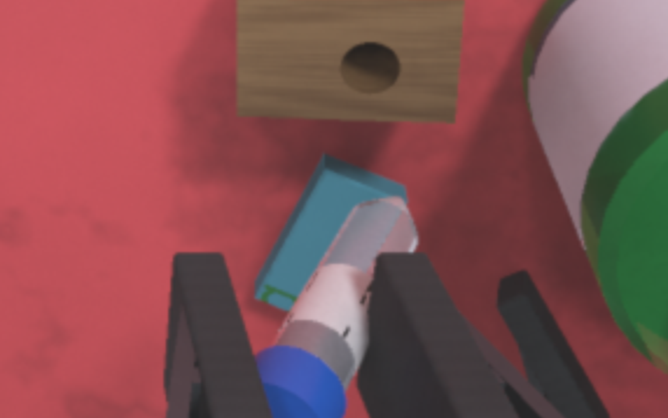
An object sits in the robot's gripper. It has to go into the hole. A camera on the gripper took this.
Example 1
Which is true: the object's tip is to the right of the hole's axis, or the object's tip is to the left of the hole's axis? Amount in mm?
right, 1 mm
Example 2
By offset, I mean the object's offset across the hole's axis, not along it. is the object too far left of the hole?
no
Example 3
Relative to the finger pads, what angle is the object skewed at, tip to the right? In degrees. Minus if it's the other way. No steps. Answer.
30.9
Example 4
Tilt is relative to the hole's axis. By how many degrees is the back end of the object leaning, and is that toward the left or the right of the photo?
17.0°, toward the left.
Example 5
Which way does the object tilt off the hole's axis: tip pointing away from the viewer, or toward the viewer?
away
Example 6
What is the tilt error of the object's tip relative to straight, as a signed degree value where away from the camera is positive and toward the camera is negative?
+6.0°
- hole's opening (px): [370, 68]
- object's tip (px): [396, 204]
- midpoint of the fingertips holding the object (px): [290, 319]
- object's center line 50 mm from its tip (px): [280, 417]
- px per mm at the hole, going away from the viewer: 5.3
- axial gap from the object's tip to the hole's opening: 44 mm
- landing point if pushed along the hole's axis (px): [375, 68]
